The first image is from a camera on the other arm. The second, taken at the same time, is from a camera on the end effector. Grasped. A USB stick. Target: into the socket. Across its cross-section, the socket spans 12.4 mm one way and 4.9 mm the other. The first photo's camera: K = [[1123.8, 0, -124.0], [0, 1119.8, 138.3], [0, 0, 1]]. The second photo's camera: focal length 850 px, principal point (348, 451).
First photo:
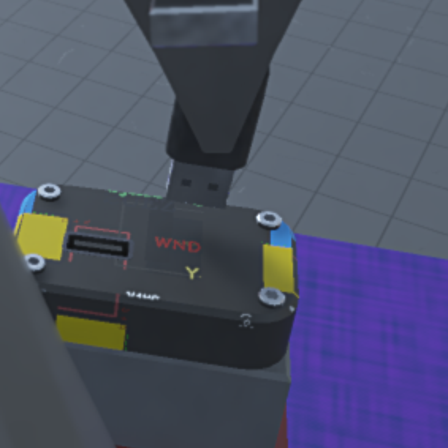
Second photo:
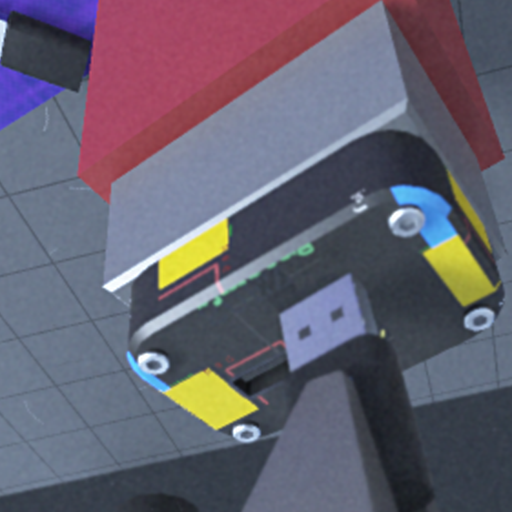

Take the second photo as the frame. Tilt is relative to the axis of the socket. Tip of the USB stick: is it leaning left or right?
Left.
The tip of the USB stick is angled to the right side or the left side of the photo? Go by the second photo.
It is angled to the left side.
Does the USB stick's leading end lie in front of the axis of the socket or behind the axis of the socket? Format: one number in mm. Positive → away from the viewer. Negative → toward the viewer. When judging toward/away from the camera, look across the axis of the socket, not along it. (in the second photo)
-20.4
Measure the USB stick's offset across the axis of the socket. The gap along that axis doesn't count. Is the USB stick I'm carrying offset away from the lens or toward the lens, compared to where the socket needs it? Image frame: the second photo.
It's offset toward the lens.
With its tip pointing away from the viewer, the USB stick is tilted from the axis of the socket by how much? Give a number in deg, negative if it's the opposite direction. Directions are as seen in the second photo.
-2
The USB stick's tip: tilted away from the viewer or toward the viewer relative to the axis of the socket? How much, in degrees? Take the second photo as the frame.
Toward, 2 degrees
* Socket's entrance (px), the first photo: (97, 245)
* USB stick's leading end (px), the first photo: (195, 198)
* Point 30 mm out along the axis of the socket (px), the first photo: (109, 124)
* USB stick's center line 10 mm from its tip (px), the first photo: (203, 161)
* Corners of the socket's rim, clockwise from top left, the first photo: (68, 233), (129, 242), (128, 257), (65, 249)
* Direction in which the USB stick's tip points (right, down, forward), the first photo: [0.01, 0.76, 0.65]
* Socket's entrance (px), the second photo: (270, 373)
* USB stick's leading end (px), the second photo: (322, 301)
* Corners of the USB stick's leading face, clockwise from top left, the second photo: (278, 313), (350, 271), (366, 289), (296, 329)
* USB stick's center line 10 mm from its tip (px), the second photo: (335, 355)
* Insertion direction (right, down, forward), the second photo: [-0.11, -0.81, 0.58]
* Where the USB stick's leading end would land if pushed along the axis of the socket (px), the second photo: (319, 275)
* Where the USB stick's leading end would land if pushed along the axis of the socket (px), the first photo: (192, 217)
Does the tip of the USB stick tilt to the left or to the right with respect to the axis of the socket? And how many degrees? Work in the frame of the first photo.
Left, 3 degrees
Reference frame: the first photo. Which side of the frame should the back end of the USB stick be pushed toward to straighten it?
Left
